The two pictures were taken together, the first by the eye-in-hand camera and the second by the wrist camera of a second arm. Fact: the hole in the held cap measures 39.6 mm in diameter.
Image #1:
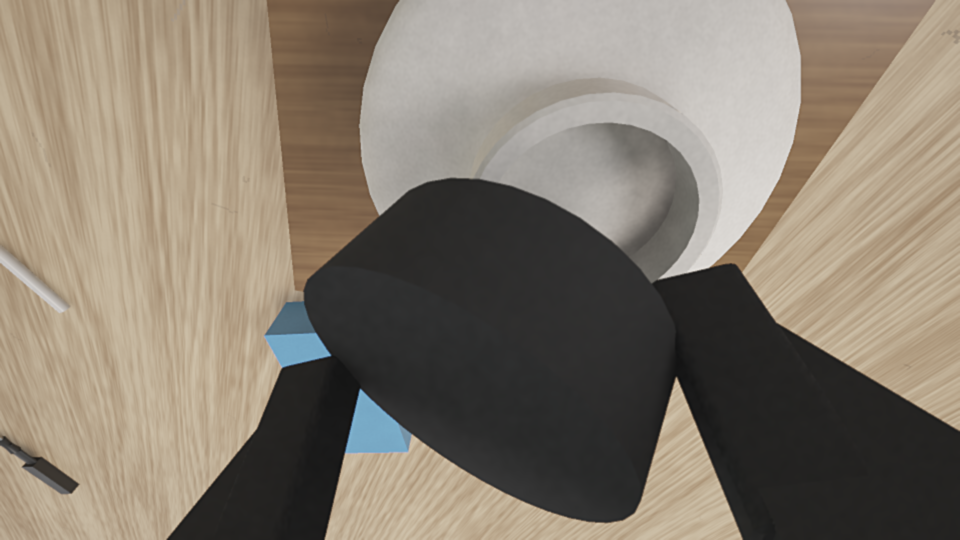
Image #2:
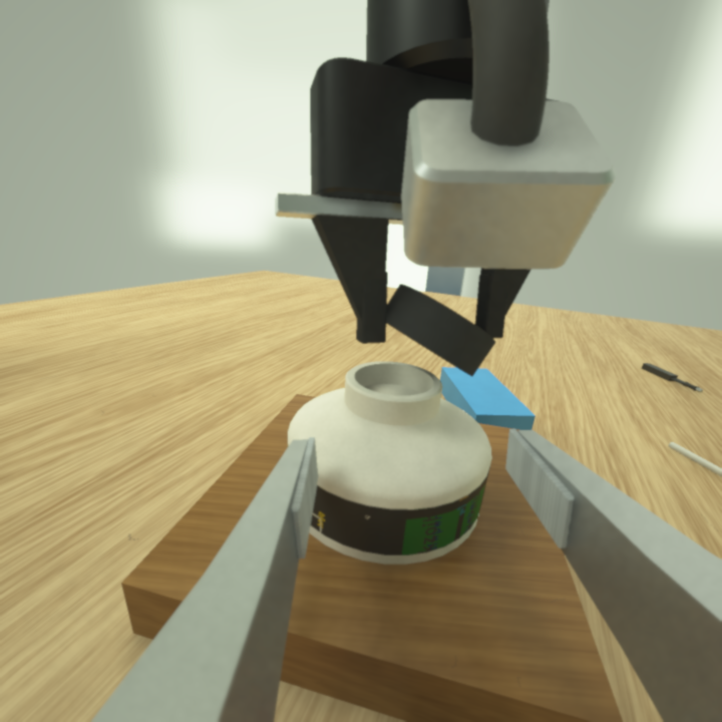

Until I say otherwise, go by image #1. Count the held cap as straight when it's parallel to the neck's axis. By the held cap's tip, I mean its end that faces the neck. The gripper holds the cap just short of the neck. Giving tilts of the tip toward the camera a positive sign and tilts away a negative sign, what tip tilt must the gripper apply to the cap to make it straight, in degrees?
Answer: -5°
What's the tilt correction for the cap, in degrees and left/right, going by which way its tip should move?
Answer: 30° left
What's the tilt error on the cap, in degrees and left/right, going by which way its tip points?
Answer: 30° right
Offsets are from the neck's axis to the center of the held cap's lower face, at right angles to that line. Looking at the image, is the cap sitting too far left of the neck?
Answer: Yes
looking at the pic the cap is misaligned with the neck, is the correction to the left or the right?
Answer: to the right
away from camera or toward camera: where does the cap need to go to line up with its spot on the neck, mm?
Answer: toward camera, 5.0 mm
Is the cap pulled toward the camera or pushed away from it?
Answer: pushed
